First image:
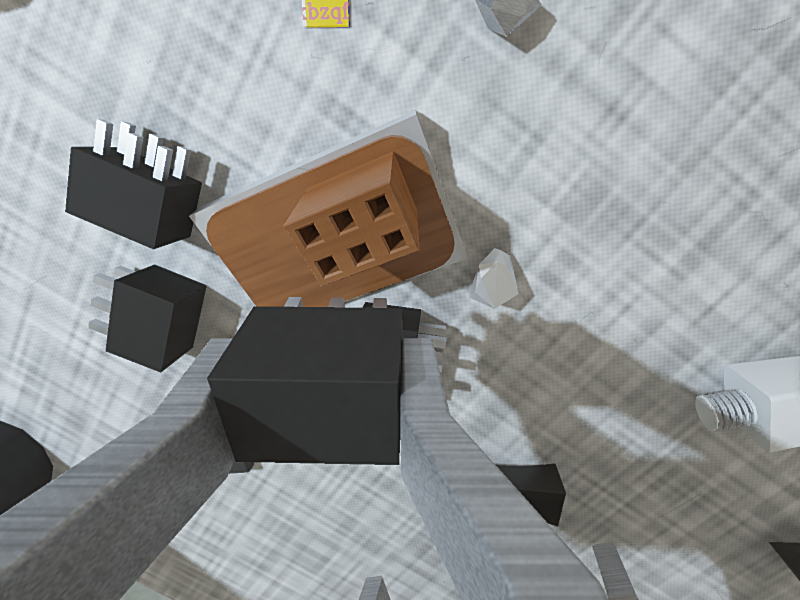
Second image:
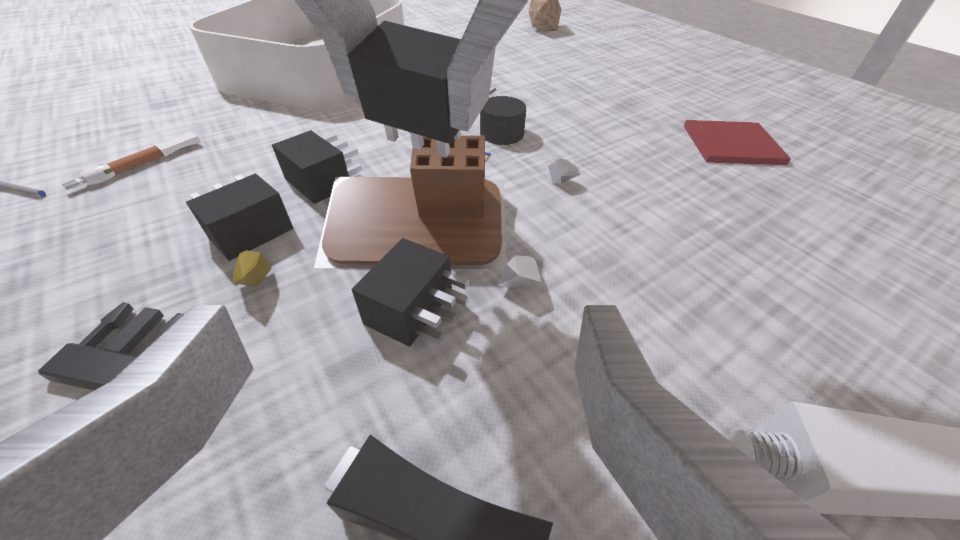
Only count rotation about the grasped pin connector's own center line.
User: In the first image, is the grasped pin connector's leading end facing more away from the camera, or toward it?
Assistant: Away

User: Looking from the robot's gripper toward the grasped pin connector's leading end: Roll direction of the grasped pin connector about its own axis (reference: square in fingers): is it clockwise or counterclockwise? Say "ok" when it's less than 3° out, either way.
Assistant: ok
